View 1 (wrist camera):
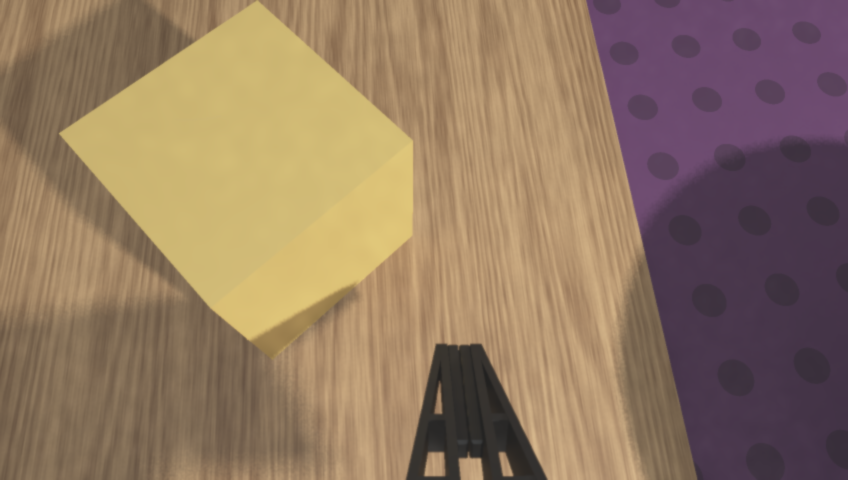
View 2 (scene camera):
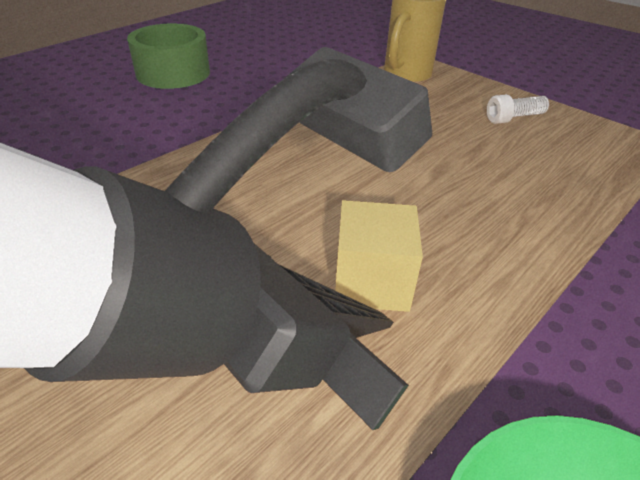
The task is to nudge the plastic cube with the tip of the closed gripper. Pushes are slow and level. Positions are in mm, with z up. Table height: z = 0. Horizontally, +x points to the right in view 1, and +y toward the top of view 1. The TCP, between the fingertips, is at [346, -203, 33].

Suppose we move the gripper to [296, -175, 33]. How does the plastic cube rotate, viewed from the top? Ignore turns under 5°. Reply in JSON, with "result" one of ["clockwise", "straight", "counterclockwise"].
{"result": "clockwise"}
